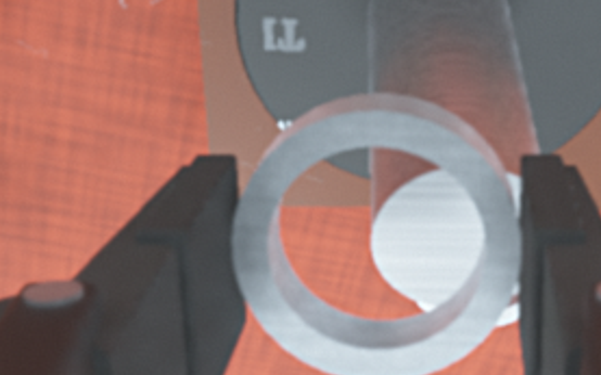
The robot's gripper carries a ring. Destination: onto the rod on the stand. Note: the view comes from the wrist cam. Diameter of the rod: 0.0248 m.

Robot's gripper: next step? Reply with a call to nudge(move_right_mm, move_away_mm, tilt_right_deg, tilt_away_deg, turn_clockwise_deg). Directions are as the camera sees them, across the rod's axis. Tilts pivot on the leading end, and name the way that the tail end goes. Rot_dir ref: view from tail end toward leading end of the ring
nudge(10.5, 9.7, 3, 20, 0)
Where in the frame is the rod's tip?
[464, 240]
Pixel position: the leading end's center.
[381, 225]
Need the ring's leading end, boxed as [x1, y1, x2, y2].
[246, 93, 517, 348]
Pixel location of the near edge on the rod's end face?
[460, 166]
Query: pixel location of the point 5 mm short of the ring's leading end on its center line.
[379, 239]
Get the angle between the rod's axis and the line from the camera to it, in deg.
40
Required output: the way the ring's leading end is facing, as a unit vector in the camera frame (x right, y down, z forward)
[0.00, -0.33, 0.94]
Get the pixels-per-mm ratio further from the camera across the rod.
5.7
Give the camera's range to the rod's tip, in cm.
15.8 cm
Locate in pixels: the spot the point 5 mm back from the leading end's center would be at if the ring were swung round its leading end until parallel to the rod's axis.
[382, 251]
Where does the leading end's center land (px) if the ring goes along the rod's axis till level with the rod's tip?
[380, 189]
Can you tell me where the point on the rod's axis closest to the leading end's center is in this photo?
[468, 277]
